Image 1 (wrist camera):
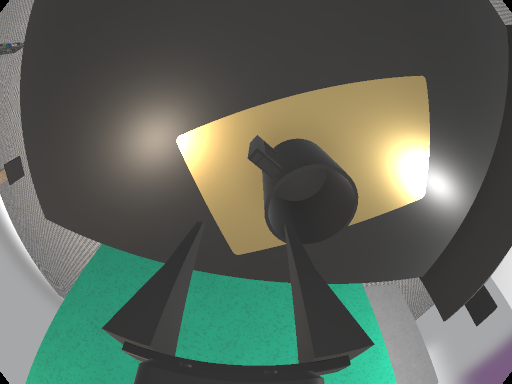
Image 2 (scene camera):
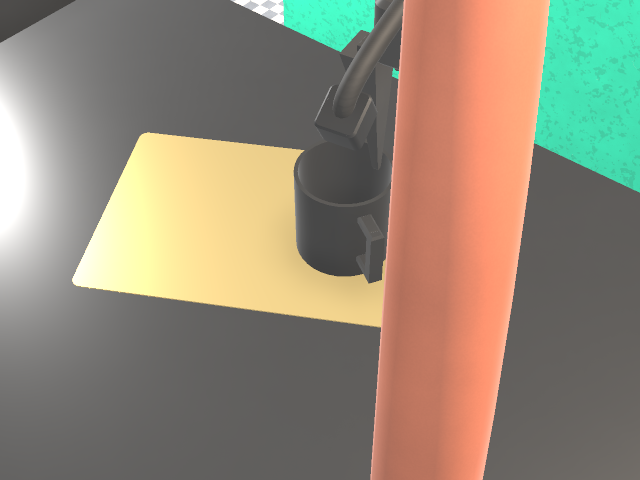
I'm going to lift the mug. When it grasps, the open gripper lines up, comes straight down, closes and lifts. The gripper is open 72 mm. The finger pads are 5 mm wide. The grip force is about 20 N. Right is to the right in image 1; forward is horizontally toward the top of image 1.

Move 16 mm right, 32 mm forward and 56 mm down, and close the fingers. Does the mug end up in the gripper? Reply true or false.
true

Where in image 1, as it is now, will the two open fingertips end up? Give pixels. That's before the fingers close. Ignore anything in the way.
[227, 167] and [295, 168]

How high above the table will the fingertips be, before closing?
33 mm

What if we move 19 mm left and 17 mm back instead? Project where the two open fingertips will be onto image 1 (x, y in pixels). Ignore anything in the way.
[188, 236] and [262, 239]

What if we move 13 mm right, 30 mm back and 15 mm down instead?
[223, 237] and [292, 238]

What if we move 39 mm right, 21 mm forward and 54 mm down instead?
[249, 176] and [315, 178]

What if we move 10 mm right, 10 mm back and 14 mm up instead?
[213, 242] and [297, 243]
